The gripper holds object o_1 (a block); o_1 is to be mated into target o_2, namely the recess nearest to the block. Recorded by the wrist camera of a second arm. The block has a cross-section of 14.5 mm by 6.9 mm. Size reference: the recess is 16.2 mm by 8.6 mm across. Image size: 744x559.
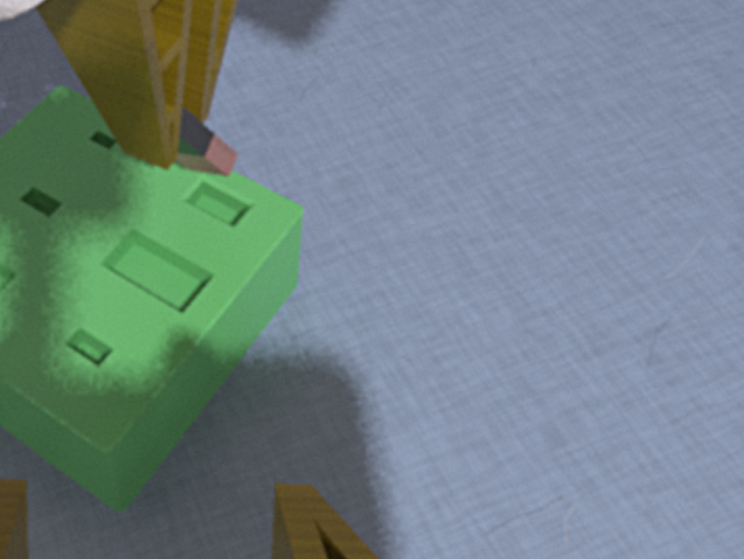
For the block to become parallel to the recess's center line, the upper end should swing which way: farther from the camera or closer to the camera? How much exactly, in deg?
farther, 9°

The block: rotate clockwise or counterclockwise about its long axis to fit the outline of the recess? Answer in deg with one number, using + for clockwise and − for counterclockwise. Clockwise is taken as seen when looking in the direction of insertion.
6

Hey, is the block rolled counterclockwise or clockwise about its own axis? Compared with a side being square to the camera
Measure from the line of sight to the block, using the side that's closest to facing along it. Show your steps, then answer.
Across its tip, its midline runs from [208, 173] to [217, 150]
Square to the camera, that would run from [205, 171] to [221, 151]
So it's rolled about 22° counterclockwise
=> counterclockwise

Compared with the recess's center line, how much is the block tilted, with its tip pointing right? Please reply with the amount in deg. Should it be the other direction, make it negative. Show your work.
Tip at [213, 161]
10 mm back along its center line: [192, 145]
If it were straight, that would be at [212, 136]
The difference has a component of 20.0 px left
At about 3.82 px/mm, that's 20.0 / 3.82 = 5.2 mm
Its upper end leans asin(5.2 / 10) = 31° that way, so its tip points right
=> 31
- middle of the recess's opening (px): [217, 200]
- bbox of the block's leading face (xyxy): [188, 147, 238, 176]
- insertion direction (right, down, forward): [0.07, 0.66, 0.75]
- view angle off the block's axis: 44°
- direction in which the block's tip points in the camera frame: [0.59, 0.44, 0.68]
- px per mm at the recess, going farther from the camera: 2.8
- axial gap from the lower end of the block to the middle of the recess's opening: 15.8 mm
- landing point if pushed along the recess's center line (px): [214, 198]
